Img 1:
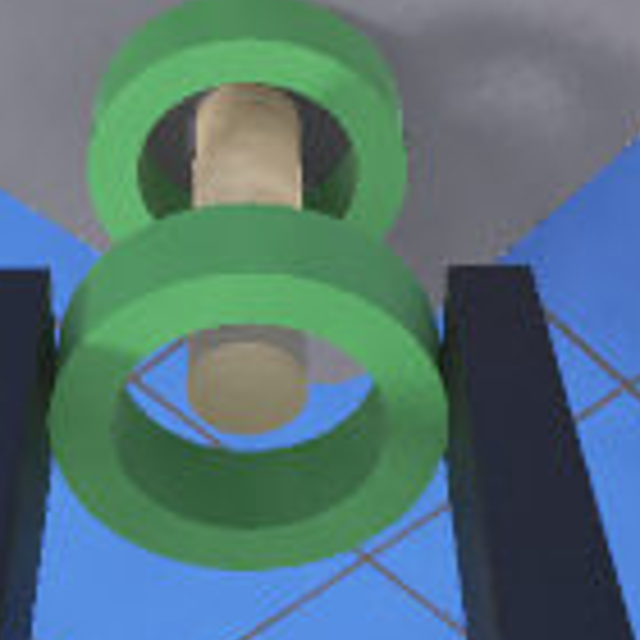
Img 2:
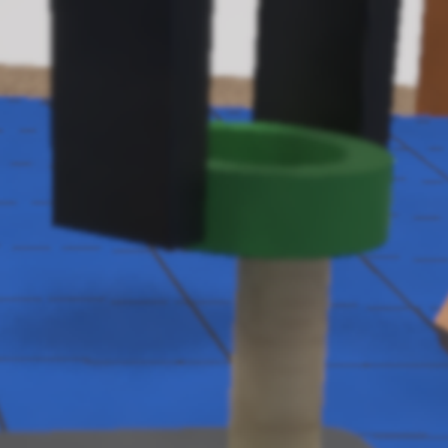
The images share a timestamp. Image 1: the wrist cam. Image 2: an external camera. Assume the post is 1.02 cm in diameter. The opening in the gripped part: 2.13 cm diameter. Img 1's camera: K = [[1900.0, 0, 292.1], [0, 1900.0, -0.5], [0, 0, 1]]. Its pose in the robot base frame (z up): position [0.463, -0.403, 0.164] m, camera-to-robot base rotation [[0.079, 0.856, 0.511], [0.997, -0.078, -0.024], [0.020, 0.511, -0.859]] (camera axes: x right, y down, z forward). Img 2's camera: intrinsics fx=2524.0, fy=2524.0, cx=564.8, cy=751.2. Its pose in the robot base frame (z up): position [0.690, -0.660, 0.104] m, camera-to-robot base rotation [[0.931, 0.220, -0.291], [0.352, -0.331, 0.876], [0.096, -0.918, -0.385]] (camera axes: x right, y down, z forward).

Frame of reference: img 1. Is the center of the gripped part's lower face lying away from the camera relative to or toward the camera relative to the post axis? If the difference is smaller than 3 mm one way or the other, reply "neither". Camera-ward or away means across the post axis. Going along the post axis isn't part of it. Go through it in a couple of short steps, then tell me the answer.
Img 1: leading end at [249, 353], post at [247, 389]
Img 2: leading end at [247, 228], post at [284, 245]
Let g be the gap along the axis, d the offset away from img 1's camera, and s the offset to the right in img 1
s ≈ 0.1 mm
In img 1 it looks -2.9 mm out along the axis: 0.67 g + 0.74 d = -2.9
In img 2 it looks 1.5 mm out along the axis: 0.98 g - 0.11 d + 0.18 s = 1.5
Solving: g = 1.0 mm, d = -4.8 mm
Answer: Toward
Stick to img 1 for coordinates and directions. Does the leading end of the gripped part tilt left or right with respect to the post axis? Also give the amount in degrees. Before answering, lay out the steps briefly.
Leading end at [249, 353]
10 mm back along its center line: [249, 441]
If it were straight, that would be at [249, 441]
The difference has a component of 0.0 px right
At about 13.12 px/mm, that's 0.0 / 13.12 = 0.0 mm
Its rear end leans asin(0.0 / 10) = 0° that way
Answer: 0°
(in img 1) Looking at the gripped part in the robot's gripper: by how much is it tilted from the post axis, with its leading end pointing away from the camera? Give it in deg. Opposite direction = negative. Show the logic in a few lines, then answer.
If it were straight, the gripped part would be seen about 41° from end-on
It's seen about 41° from end-on
Its rear end leans 41 - 41 = 0°
Answer: 0
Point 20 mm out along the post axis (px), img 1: [247, 577]
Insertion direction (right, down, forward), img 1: [-0.02, -0.51, 0.86]
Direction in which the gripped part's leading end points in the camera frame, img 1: [-0.02, -0.51, 0.86]
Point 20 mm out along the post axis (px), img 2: [295, 56]
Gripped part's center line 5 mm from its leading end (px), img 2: [250, 182]
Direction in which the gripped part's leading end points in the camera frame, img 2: [-0.10, 0.92, 0.39]
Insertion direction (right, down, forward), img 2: [-0.10, 0.92, 0.39]
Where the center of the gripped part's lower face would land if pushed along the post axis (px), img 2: [247, 237]
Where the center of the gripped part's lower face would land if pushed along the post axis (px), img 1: [249, 344]
